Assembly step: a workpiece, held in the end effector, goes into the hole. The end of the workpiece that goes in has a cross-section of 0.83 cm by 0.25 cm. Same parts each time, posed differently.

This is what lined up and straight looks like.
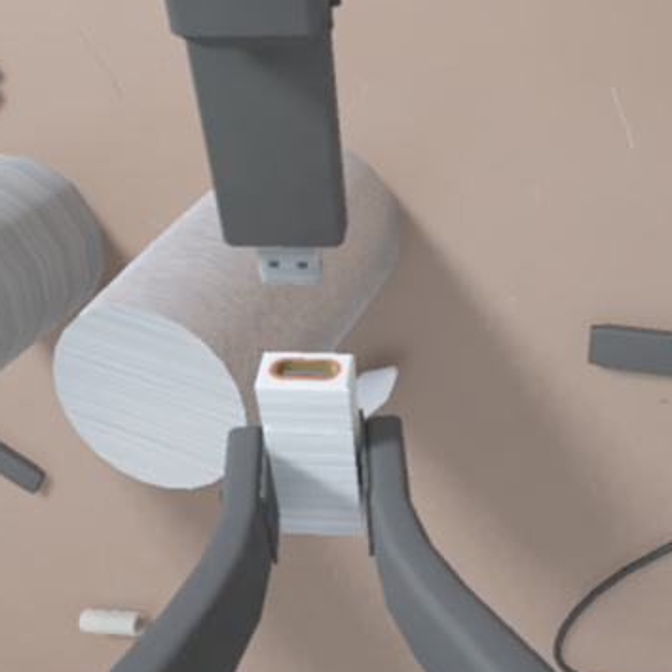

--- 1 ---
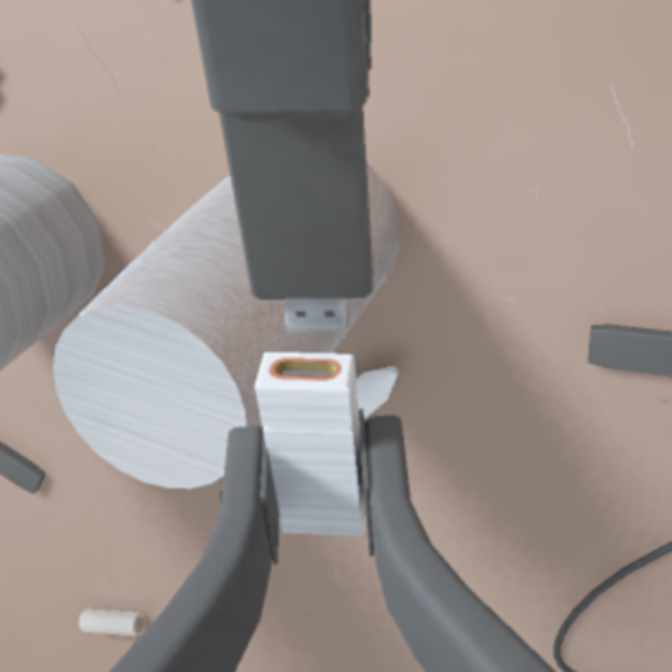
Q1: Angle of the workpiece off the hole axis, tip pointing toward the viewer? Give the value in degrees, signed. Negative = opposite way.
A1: -2
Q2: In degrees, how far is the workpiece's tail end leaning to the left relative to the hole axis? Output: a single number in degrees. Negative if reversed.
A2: 0
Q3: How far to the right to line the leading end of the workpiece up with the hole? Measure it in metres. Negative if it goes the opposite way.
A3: -0.0025
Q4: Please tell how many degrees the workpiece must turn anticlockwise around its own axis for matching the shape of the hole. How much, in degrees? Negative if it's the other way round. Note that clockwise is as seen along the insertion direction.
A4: -4
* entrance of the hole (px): (305, 369)

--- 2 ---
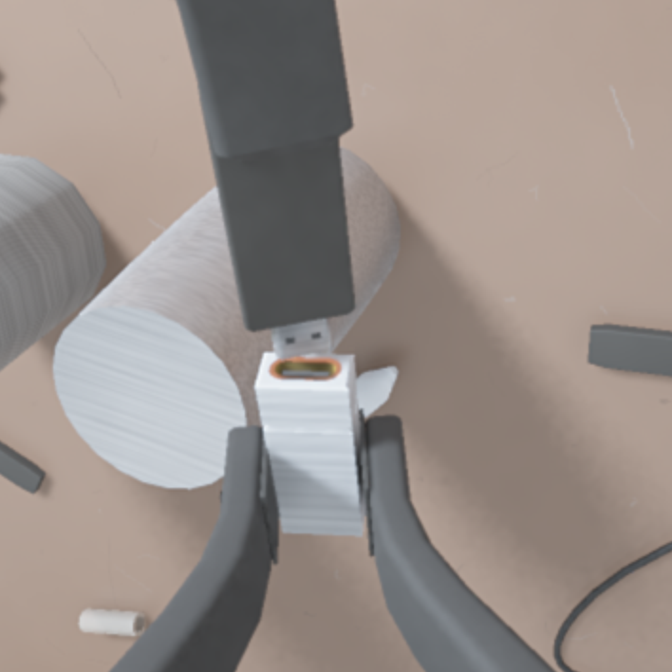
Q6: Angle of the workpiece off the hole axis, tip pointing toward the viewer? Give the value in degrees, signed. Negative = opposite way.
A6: 2
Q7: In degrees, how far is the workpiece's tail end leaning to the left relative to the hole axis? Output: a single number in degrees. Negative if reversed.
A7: 0
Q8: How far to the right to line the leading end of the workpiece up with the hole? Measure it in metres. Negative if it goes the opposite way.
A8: -0.0003
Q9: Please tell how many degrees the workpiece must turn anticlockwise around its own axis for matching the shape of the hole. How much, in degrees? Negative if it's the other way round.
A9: -18
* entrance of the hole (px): (305, 369)

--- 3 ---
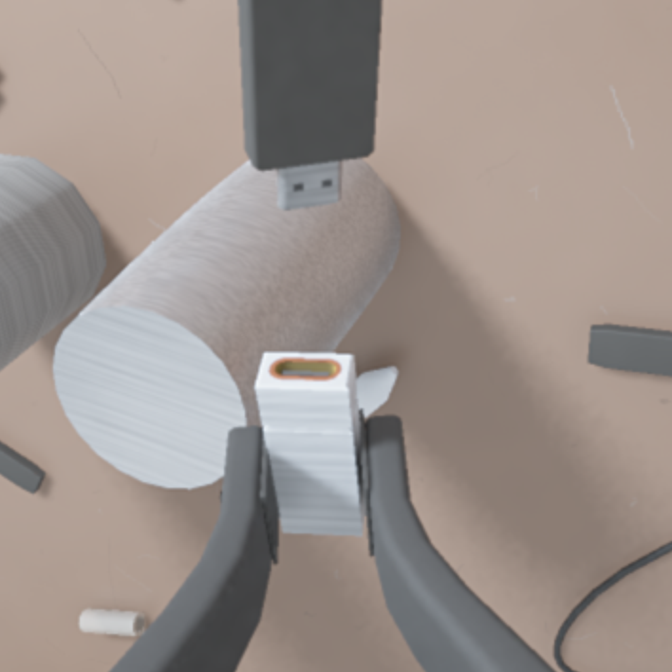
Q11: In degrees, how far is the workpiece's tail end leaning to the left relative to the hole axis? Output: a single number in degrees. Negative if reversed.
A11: -6
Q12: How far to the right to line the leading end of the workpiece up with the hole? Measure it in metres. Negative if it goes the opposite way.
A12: -0.0033
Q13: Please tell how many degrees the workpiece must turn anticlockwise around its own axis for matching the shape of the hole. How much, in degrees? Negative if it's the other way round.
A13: -25
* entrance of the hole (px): (305, 369)

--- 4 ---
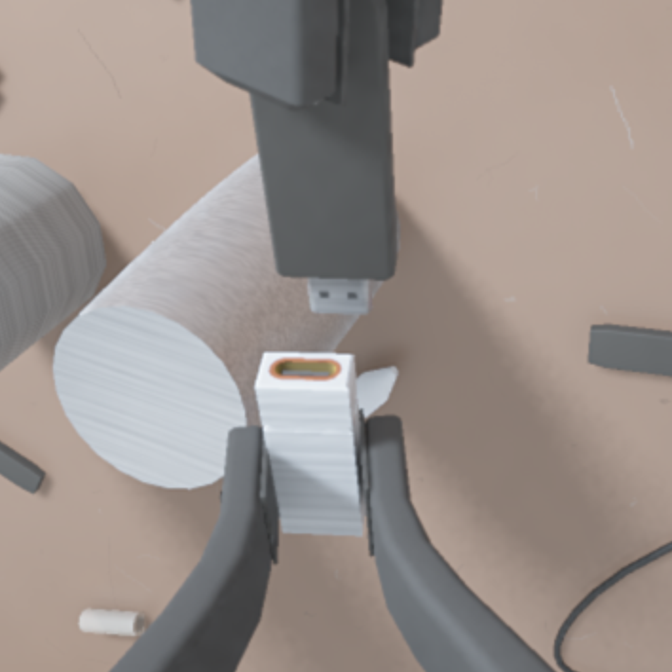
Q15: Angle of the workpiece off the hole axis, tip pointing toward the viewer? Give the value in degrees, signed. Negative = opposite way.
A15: 0
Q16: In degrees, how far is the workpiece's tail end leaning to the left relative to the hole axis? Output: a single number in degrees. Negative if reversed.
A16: 0
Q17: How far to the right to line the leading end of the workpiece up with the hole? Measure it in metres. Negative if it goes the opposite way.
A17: -0.0059
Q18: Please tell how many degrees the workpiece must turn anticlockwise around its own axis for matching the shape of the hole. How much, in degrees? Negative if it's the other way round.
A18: 1
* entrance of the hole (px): (305, 369)

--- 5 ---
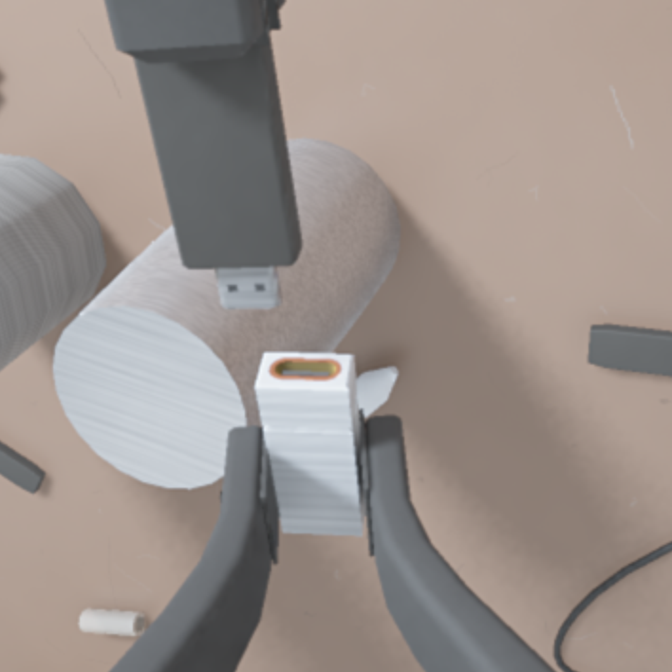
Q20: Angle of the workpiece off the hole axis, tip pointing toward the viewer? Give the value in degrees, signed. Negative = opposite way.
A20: 8
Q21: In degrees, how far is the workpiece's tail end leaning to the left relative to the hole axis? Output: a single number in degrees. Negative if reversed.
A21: 1
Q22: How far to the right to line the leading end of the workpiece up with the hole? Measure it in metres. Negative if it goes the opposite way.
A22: 0.0057
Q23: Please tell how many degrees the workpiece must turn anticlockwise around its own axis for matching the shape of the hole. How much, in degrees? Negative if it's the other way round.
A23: 0
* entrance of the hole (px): (305, 369)

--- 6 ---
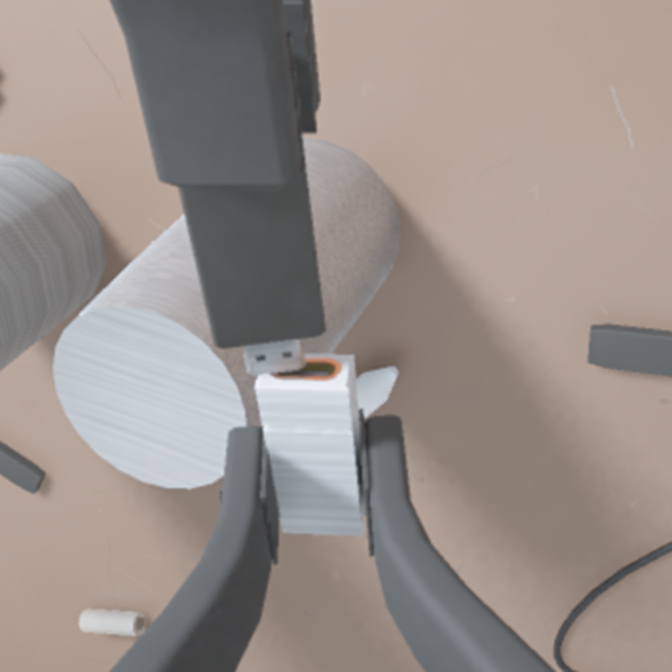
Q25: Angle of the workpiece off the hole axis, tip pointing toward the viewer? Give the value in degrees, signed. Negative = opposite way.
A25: 0
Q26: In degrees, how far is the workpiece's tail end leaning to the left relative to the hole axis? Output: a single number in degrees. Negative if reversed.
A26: 0
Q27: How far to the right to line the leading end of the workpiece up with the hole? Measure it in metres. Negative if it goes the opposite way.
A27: 0.0039
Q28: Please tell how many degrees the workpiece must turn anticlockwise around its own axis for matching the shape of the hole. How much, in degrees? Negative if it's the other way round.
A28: -13
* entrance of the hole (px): (305, 369)

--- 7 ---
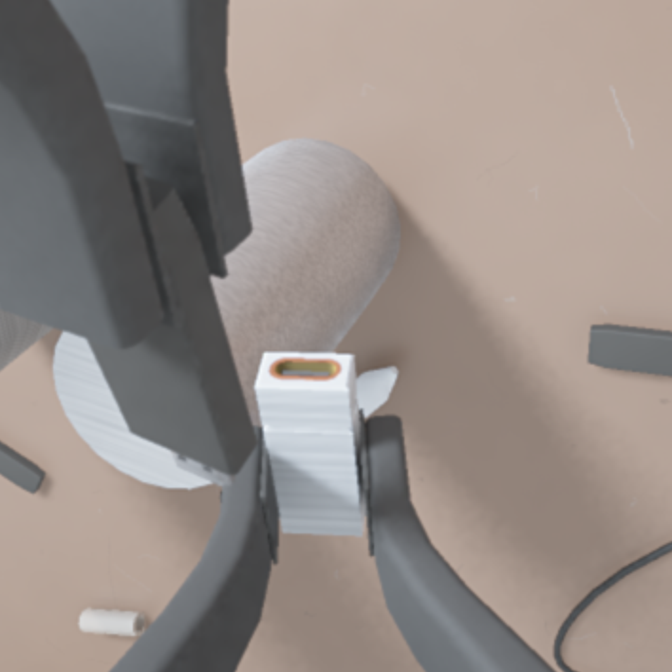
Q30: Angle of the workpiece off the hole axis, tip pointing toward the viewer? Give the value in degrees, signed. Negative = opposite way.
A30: -9
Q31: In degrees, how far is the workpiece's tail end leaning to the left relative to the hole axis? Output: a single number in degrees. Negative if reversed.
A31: 3
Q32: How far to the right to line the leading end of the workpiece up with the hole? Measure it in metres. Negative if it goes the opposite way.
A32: 0.0151
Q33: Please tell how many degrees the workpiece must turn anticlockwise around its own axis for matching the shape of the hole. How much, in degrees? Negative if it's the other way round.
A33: 21
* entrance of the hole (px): (305, 369)
